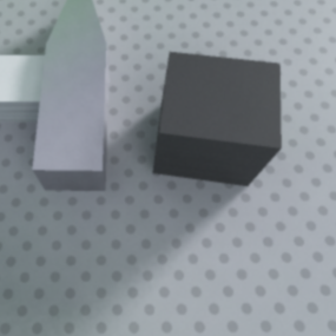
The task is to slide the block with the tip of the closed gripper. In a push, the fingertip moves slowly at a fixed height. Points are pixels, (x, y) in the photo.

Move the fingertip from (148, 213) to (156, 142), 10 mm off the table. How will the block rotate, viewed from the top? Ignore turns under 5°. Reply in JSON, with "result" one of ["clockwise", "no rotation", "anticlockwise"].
{"result": "clockwise"}
